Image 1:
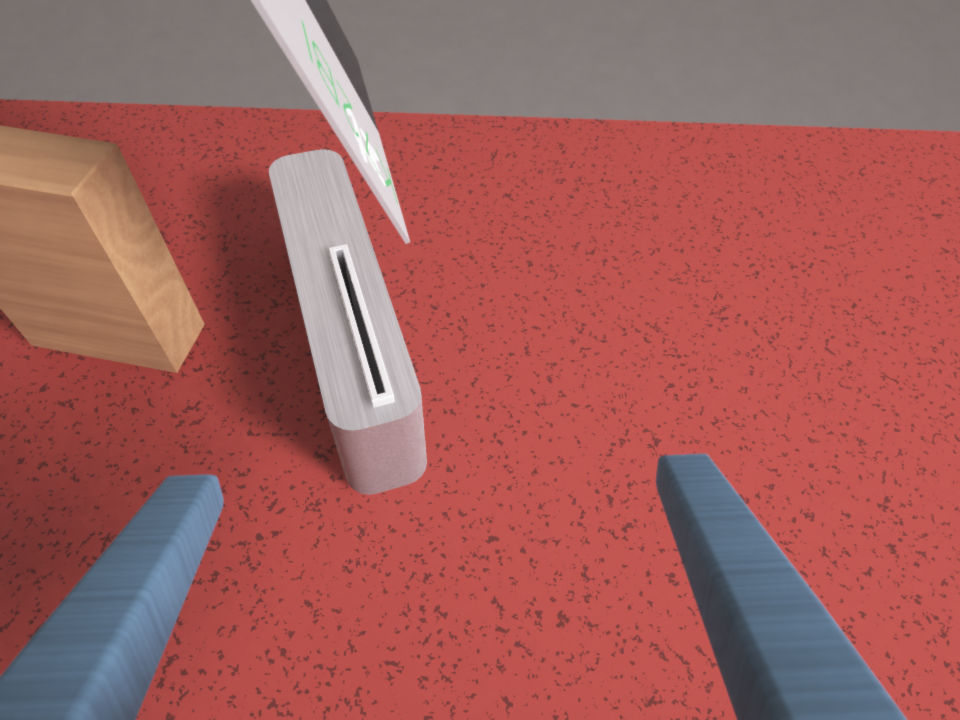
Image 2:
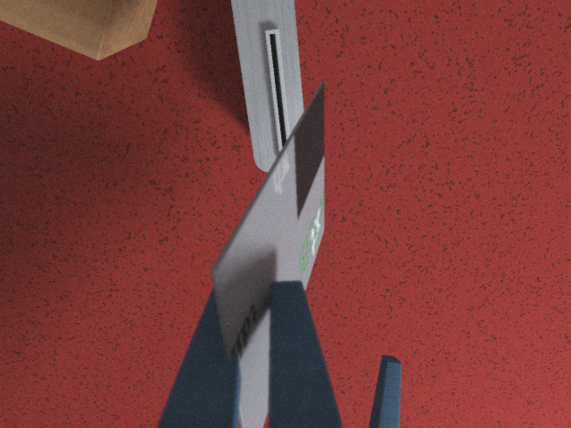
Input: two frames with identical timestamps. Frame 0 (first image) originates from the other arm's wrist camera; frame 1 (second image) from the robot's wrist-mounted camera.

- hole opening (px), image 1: (358, 315)
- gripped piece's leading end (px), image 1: (379, 144)
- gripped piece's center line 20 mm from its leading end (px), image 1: (338, 70)
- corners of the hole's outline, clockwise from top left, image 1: (334, 250), (342, 249), (385, 391), (376, 393)
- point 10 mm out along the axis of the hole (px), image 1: (353, 292)
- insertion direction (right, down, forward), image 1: [-0.02, 0.59, 0.81]
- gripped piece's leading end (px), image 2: (323, 162)
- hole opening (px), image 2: (279, 100)
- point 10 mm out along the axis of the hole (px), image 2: (280, 105)
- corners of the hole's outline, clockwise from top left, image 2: (269, 34), (274, 34), (288, 157), (283, 158)
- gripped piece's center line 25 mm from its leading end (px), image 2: (307, 203)
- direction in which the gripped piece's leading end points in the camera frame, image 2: [0.25, -0.55, 0.80]
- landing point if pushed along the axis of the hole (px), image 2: (304, 115)
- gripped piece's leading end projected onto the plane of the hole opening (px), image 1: (400, 328)
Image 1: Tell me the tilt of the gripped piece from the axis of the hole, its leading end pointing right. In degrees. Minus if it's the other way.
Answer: 18
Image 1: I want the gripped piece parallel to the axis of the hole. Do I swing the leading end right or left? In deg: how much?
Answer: 18 degrees left
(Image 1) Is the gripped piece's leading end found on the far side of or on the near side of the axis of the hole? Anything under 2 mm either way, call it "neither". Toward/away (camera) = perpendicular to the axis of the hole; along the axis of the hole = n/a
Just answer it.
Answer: near side
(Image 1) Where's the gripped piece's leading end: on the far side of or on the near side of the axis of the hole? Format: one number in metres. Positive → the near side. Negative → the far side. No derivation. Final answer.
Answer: 0.007
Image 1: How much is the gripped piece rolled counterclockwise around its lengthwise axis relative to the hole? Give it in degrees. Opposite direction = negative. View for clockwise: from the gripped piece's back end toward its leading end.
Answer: -4
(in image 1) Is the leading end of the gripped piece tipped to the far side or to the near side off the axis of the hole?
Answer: far side
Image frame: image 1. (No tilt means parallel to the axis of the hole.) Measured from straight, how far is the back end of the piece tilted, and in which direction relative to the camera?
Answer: 8°, toward the camera
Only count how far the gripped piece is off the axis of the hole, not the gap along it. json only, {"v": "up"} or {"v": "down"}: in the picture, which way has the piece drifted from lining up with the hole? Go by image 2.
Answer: {"v": "down"}
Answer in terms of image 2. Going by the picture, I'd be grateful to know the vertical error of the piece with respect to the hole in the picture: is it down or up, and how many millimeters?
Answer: Down, 7 mm
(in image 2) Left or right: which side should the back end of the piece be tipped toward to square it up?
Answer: Right
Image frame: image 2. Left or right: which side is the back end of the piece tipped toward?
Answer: Left
